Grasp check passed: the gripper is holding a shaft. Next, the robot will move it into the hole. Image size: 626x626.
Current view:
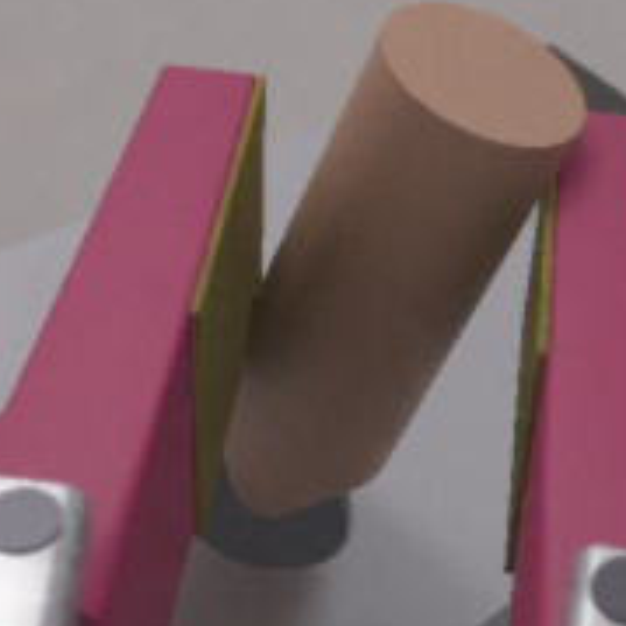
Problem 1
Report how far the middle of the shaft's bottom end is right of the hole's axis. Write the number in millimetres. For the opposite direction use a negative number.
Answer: 0.0
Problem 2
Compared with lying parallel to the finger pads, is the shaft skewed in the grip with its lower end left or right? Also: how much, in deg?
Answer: 18° left
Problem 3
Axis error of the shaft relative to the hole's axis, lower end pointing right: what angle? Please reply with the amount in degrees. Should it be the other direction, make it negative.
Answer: -3
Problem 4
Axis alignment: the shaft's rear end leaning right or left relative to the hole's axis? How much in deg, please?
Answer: 3° right
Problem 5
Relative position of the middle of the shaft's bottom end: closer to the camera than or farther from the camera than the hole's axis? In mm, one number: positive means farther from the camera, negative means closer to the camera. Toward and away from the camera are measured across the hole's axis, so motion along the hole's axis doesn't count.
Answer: -0.1
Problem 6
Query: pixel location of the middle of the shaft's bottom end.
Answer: (265, 489)
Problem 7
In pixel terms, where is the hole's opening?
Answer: (265, 491)
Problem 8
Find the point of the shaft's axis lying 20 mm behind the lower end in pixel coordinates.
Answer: (345, 336)
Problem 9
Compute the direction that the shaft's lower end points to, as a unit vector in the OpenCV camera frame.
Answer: [-0.39, 0.72, 0.58]
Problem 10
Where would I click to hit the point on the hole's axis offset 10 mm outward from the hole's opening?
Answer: (297, 415)
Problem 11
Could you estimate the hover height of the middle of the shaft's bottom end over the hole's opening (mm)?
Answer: 0.3
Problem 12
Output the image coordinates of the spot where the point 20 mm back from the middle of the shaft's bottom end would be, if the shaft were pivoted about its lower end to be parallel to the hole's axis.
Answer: (333, 331)
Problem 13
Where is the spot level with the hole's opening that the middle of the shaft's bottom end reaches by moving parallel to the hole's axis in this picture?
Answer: (264, 491)
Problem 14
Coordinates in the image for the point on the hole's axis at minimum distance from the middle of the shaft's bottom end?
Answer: (266, 488)
